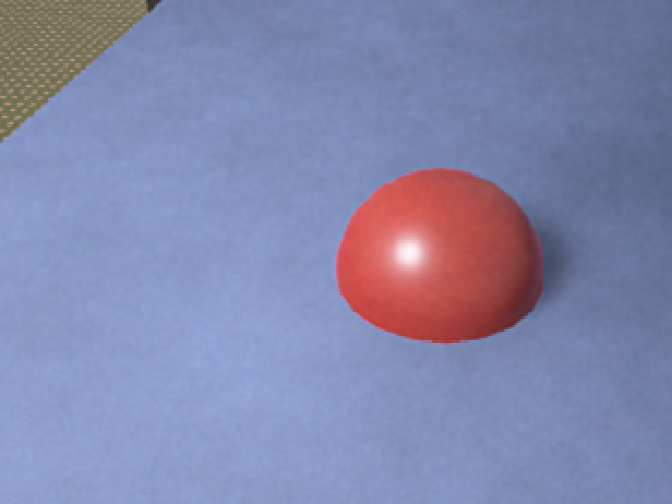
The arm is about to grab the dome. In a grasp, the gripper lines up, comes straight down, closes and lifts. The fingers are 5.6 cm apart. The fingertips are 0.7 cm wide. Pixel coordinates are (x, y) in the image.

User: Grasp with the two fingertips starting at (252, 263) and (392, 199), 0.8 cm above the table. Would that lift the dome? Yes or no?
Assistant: No
